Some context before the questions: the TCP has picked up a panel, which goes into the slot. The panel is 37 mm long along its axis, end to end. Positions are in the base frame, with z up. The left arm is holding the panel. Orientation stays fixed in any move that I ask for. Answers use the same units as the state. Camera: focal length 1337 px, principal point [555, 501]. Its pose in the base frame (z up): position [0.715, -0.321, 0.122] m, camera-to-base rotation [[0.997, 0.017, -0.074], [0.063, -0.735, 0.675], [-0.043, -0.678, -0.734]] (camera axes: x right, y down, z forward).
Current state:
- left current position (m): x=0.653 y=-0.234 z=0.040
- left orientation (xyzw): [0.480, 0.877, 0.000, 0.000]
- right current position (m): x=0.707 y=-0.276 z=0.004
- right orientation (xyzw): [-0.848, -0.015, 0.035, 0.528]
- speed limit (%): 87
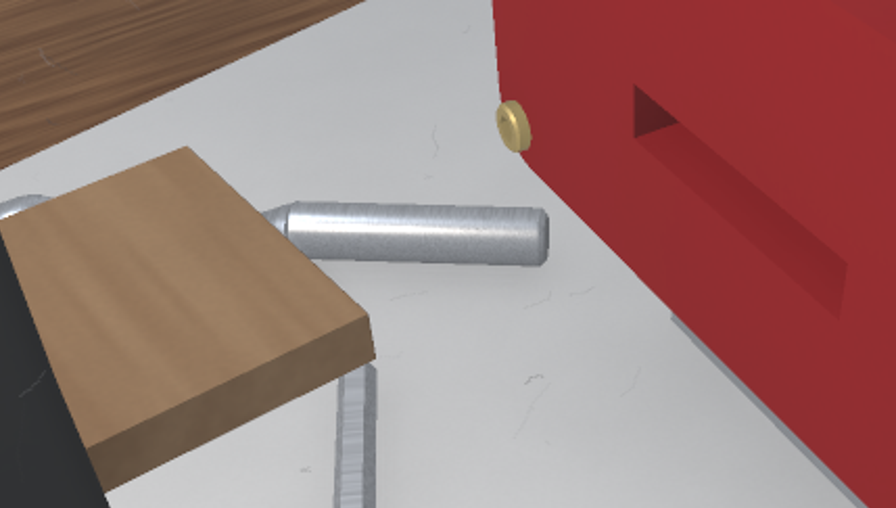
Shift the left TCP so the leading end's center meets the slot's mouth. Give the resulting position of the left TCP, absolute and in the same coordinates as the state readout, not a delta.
x=0.698 y=-0.224 z=0.039
